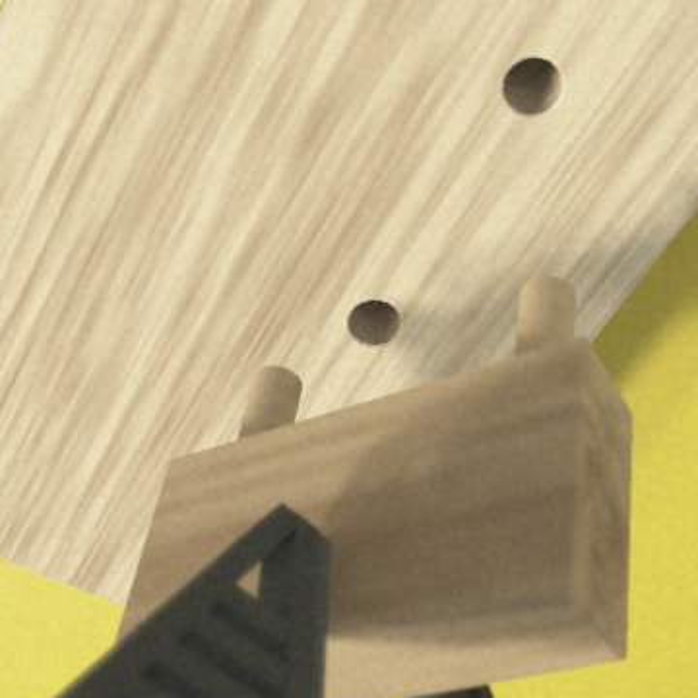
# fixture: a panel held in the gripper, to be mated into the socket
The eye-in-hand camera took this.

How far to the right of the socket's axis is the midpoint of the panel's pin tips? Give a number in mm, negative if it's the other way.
-5.3

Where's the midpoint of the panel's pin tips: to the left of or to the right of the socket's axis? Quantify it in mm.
5.3 mm left

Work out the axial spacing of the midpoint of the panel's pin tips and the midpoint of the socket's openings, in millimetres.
14.4

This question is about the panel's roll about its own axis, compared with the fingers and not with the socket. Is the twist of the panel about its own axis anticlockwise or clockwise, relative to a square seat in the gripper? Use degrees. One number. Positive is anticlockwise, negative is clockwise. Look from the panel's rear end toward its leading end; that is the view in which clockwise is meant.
-15

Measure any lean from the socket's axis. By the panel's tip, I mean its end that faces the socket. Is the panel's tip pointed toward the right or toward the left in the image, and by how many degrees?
Toward the right, 9°

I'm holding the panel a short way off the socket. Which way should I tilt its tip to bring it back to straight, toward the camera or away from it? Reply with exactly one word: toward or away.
away

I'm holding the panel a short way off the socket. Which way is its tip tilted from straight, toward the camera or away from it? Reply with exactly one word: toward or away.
toward

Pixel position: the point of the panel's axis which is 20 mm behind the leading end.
[379, 490]

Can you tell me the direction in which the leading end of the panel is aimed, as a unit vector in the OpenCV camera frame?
[0.12, -0.79, 0.60]

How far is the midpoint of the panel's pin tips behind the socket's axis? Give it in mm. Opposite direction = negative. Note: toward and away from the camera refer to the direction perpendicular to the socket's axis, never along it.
6.6

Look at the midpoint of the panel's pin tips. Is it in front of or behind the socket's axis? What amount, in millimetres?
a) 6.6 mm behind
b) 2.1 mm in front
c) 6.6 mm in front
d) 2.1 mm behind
a

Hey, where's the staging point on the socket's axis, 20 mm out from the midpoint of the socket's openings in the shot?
[457, 307]

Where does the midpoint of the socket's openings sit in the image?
[449, 212]

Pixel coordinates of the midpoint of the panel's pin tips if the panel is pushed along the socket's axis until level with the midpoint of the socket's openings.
[404, 270]

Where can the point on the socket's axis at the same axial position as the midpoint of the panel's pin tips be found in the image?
[455, 278]

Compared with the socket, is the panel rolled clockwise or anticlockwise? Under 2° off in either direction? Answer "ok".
Clockwise

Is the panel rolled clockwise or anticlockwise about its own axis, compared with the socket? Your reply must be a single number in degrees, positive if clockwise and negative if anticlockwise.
30

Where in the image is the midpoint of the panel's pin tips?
[406, 338]
